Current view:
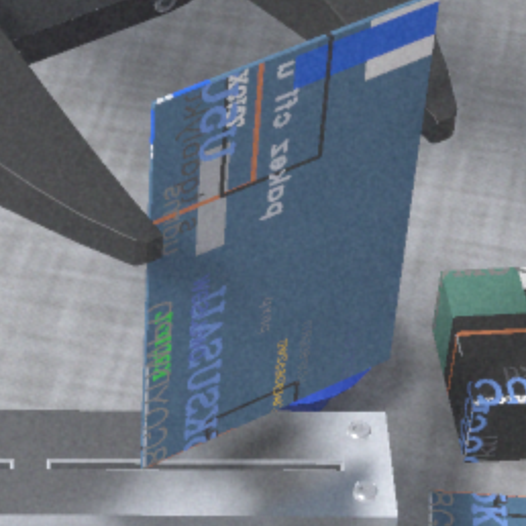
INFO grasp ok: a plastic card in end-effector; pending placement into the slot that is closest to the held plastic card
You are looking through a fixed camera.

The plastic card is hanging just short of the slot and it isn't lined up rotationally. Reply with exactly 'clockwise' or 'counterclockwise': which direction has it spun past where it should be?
counterclockwise

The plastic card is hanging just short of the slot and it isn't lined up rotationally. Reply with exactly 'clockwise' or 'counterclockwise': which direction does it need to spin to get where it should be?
clockwise

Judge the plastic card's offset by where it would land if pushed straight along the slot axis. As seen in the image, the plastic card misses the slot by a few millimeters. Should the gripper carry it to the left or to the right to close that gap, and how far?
To the left, 13 mm

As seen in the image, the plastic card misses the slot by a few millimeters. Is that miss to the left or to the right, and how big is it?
To the right, 13 mm
